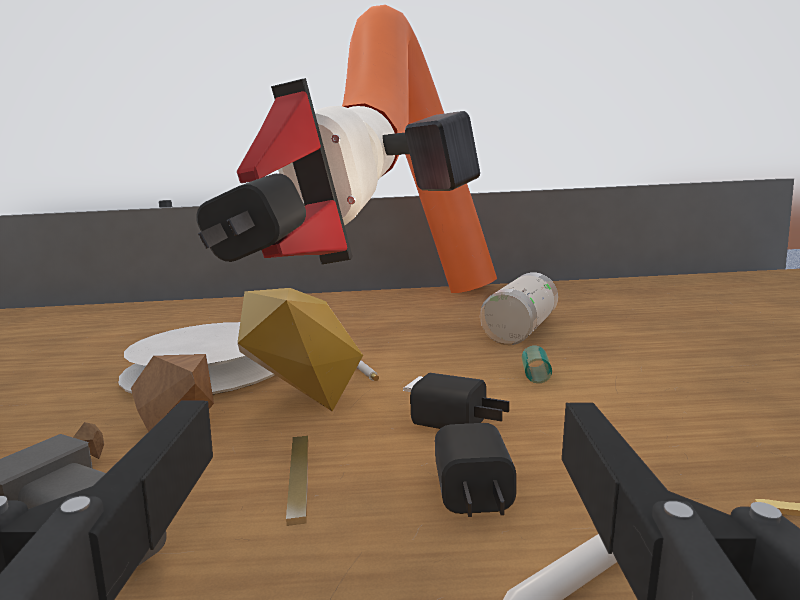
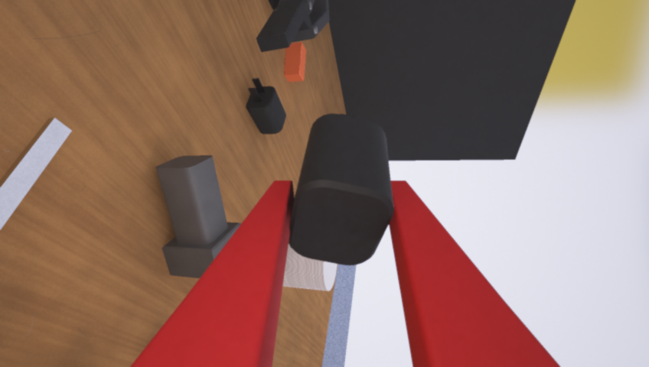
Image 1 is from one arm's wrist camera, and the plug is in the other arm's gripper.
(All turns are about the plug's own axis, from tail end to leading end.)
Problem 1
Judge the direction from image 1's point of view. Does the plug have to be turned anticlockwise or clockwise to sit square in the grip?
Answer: clockwise
